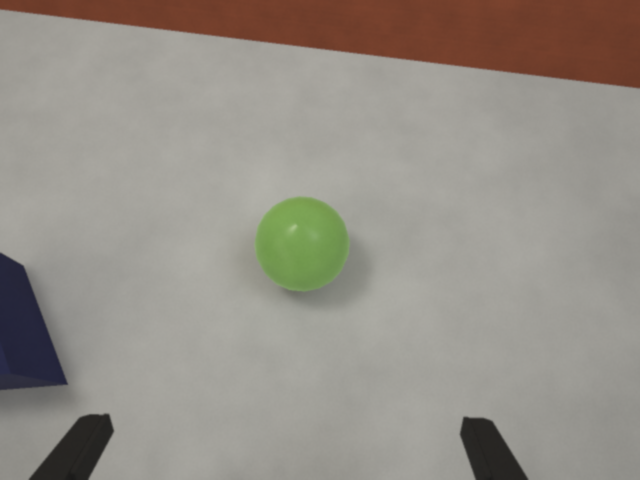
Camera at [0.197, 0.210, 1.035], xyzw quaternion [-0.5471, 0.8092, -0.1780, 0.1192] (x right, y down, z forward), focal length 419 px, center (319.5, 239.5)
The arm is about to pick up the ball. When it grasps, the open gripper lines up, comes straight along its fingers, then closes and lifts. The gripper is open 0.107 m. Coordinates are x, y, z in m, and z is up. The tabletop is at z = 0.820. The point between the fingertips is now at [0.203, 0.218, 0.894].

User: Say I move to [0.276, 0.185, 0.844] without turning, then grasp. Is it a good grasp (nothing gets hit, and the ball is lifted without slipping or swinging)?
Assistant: Yes.

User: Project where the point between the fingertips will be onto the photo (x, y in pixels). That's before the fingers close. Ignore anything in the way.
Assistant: [306, 251]

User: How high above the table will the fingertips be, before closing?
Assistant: 0.024 m
